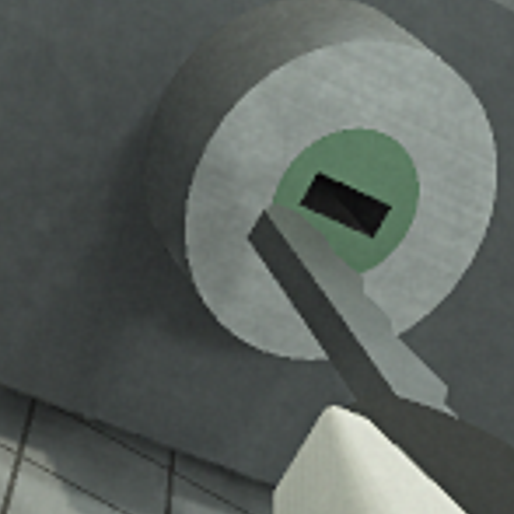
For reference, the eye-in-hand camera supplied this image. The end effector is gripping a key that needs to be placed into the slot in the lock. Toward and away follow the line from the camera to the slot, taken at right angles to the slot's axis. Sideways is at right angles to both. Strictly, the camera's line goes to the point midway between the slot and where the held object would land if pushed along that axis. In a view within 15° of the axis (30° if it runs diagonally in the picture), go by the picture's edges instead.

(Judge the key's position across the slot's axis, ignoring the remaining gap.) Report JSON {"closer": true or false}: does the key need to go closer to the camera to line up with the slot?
{"closer": false}
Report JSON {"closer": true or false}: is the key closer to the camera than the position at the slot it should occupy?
{"closer": true}
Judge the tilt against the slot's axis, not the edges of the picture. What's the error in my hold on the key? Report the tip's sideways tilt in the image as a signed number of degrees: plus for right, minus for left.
2°
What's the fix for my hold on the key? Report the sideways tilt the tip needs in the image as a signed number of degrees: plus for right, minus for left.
-2°
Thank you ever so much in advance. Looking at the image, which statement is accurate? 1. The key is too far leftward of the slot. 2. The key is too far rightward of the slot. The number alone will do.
1
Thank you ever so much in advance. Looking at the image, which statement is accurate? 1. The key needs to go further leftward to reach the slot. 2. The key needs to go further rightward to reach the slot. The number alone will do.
2
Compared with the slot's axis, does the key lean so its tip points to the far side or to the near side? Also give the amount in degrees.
near side, 1 degree
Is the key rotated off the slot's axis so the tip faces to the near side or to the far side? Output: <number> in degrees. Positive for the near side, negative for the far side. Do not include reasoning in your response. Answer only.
1
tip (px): [280, 222]
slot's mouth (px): [345, 205]
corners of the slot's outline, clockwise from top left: [317, 171], [392, 205], [373, 238], [298, 204]
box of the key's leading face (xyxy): [260, 203, 299, 241]
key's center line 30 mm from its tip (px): [430, 433]
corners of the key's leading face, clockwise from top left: [277, 203], [299, 213], [282, 241], [260, 231]
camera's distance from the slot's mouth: 16.3 cm
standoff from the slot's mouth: 5.3 mm
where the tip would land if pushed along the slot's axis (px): [256, 194]
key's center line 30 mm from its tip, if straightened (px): [438, 417]
